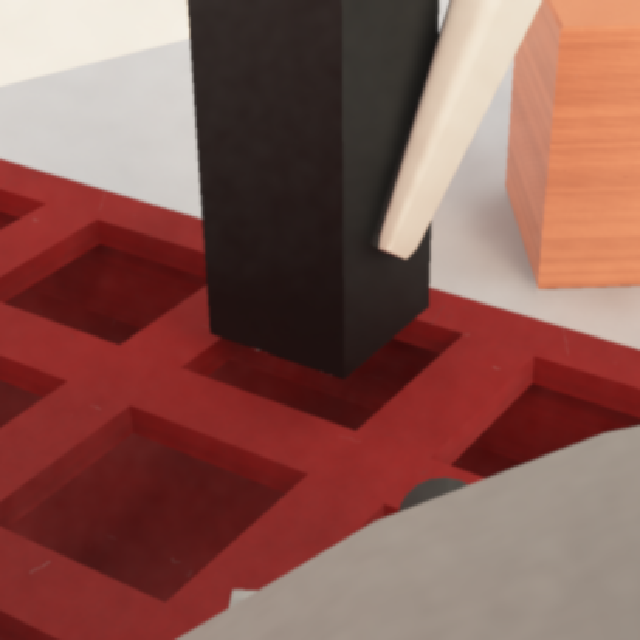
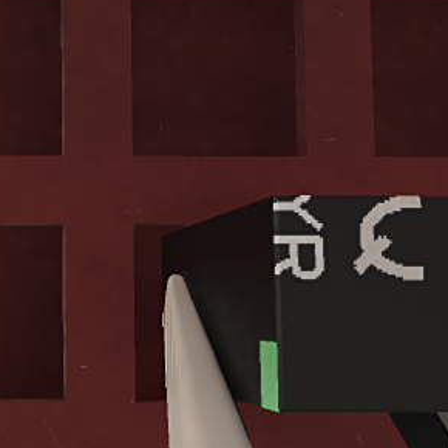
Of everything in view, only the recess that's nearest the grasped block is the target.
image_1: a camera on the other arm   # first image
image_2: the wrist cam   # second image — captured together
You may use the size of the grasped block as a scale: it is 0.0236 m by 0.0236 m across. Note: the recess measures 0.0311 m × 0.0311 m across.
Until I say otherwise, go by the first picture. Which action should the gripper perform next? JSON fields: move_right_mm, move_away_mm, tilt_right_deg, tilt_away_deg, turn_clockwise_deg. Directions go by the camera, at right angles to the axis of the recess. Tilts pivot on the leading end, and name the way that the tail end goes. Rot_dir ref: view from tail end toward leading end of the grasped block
{"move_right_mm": 0.5, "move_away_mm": 1.0, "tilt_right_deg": 0, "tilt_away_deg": 0, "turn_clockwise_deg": 0}
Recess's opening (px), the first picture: (324, 350)
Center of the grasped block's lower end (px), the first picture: (320, 322)
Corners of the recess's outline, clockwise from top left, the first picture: (180, 367), (297, 281), (464, 333), (355, 431)
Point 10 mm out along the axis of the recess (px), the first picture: (323, 293)
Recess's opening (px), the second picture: (223, 312)
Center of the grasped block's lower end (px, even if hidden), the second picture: (231, 306)
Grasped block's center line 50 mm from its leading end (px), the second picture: (350, 303)
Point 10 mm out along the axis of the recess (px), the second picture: (239, 312)
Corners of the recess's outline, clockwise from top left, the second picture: (133, 223), (309, 224), (313, 402), (135, 402)
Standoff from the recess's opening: 0.56 cm
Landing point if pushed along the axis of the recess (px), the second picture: (222, 306)
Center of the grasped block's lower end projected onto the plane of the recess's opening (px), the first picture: (320, 353)

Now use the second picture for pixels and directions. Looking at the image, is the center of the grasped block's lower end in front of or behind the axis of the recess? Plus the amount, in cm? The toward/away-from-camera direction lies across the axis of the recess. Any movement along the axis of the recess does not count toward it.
In front, 0.01 cm
